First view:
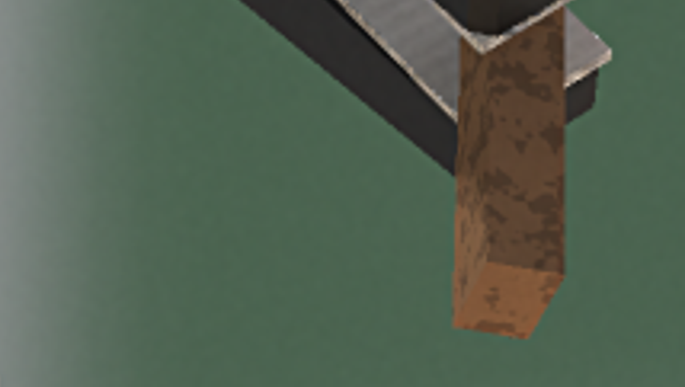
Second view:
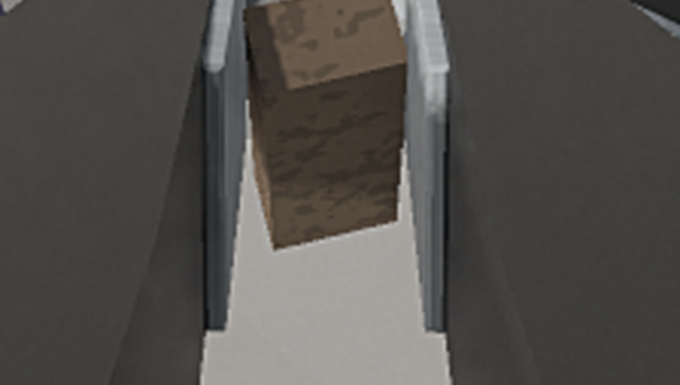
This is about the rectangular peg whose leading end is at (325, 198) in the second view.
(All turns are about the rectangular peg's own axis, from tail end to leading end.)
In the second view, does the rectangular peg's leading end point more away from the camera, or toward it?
Away
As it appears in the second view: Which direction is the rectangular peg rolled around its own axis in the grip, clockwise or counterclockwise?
Counterclockwise
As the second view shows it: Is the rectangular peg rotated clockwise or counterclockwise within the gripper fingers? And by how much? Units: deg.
Counterclockwise, 14°
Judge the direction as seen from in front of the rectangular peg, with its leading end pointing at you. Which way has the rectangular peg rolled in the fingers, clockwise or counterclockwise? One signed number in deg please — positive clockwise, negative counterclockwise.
14
